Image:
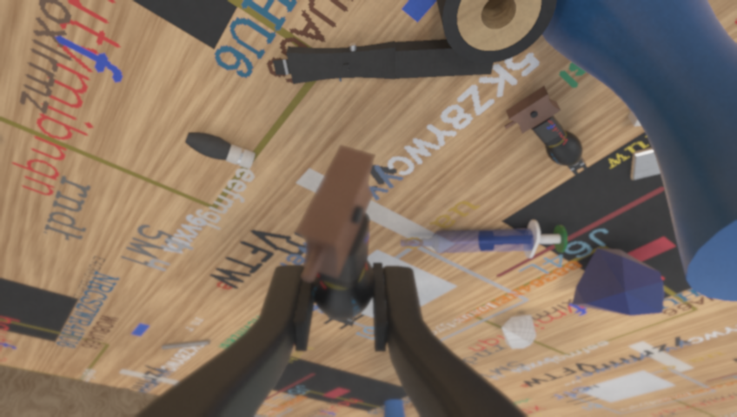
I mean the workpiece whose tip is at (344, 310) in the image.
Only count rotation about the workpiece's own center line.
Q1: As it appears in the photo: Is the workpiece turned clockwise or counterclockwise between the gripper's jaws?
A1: Clockwise
